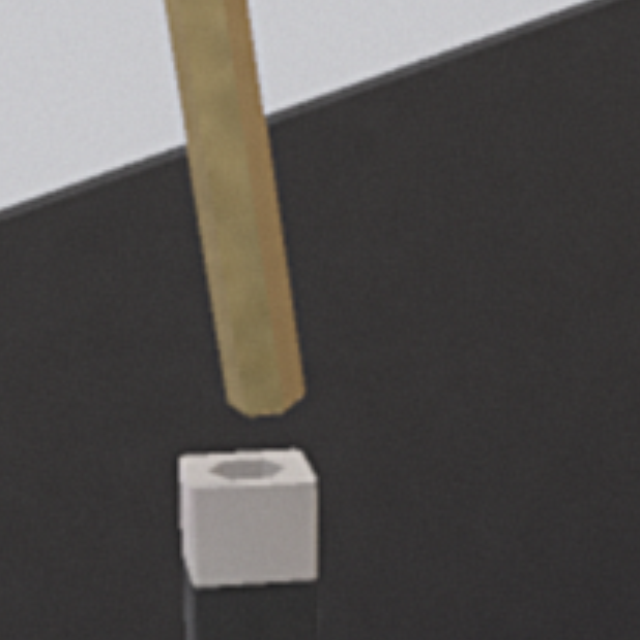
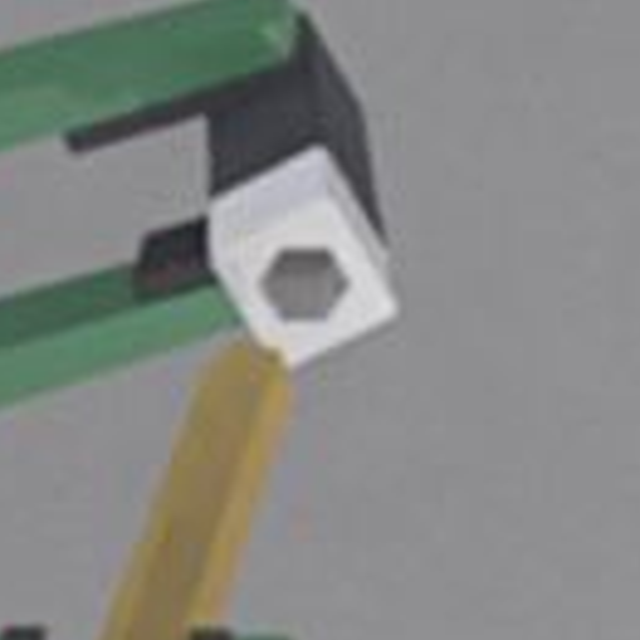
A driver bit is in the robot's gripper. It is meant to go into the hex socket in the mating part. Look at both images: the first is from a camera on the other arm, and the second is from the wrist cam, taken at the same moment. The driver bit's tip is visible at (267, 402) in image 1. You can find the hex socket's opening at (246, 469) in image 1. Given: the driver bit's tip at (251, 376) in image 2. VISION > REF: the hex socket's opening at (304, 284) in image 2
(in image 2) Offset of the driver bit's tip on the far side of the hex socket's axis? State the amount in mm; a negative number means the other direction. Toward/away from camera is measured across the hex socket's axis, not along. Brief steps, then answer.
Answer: Image 2: tip at (251, 376), hex socket at (304, 284)
Image 1: tip at (267, 402), hex socket at (246, 469)
Let g be the gap along the axis, d the offset away from image 2's camera, and s the offset to the right in image 2
s ≈ -4.1 mm
In image 2 it looks 5.8 mm out along the axis: 0.44 g + 0.9 d + 0.02 s = 5.8
In image 1 it looks 5.3 mm out along the axis: 0.96 g - 0.09 d + 0.27 s = 5.3
Solving: g = 7.0 mm, d = 3.1 mm
=> 3.1
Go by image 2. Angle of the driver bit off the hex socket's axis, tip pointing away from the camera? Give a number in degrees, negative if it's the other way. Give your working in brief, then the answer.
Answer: Tip at (251, 376)
30 mm back along its center line: (177, 582)
If it were straight, that would be at (267, 611)
The difference has a component of 31.6 px toward the camera
At about 14.4 px/mm, that's 31.6 / 14.4 = 2.2 mm
Its rear end leans asin(2.2 / 30) = 4° that way, so its tip points away from the camera
=> 4
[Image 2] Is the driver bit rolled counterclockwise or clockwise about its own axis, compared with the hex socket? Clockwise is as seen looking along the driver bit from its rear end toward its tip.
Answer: Clockwise
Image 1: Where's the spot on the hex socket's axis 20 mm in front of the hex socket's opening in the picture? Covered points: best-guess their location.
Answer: (241, 231)
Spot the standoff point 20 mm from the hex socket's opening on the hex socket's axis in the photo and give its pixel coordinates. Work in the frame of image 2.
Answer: (318, 422)
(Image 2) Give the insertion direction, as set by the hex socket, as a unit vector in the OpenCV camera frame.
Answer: [0.00, -0.45, 0.89]
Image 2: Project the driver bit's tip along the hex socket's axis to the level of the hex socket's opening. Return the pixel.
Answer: (248, 329)
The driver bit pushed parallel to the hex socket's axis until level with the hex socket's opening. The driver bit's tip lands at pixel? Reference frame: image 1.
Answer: (268, 485)
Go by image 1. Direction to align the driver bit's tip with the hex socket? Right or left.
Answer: Left
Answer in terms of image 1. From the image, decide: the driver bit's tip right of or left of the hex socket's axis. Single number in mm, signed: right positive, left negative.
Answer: 1.8
